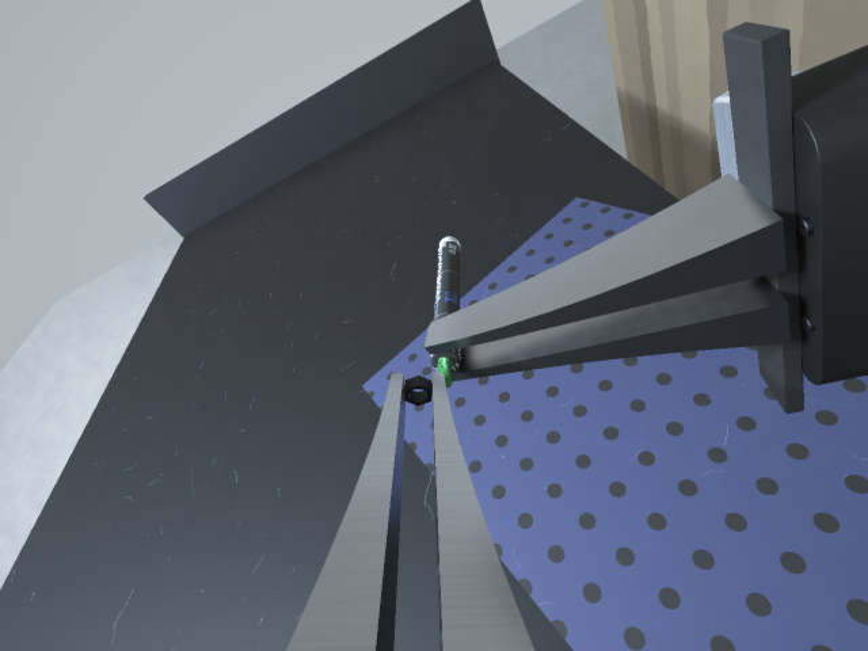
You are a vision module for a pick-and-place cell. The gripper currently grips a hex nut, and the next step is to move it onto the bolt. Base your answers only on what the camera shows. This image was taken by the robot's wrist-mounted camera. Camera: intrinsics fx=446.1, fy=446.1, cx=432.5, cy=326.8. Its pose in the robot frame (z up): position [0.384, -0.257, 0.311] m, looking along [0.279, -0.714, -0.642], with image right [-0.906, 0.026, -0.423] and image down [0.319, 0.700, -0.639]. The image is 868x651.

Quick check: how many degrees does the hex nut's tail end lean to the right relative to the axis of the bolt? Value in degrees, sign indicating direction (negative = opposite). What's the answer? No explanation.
4

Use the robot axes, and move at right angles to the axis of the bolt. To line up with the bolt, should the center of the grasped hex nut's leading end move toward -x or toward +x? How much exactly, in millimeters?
-x, 7.9 mm

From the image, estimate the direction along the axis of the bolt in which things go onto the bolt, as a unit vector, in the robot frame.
[0.00, -0.99, -0.17]

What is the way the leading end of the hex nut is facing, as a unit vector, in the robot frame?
[0.03, -1.00, -0.07]

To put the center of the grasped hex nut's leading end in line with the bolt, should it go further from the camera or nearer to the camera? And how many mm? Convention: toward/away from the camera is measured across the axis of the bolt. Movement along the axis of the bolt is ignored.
Further, 0.7 mm

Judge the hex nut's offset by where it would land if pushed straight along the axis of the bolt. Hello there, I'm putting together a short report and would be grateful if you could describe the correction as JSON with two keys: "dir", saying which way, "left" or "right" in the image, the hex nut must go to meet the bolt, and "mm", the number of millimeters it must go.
{"dir": "right", "mm": 9.4}

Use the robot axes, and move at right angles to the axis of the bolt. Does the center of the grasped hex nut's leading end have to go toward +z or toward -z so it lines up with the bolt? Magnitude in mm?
-z, 5.0 mm

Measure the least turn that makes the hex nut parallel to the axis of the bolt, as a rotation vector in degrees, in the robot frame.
[6, 0, -2]

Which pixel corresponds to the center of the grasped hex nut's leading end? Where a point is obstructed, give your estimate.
(418,385)

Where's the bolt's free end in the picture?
(444,383)

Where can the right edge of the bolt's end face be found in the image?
(452,383)

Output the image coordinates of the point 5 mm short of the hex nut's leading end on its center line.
(418,395)

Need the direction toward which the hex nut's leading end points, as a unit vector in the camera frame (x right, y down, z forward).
[-0.02, -0.64, 0.76]

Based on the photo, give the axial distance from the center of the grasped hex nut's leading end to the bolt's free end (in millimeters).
2.9 mm

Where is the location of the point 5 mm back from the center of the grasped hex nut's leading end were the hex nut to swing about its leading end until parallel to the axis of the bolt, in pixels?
(417,394)

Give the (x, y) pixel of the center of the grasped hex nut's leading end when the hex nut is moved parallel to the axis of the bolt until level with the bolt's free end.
(418,379)

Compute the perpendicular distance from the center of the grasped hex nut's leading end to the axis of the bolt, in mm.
9.4 mm
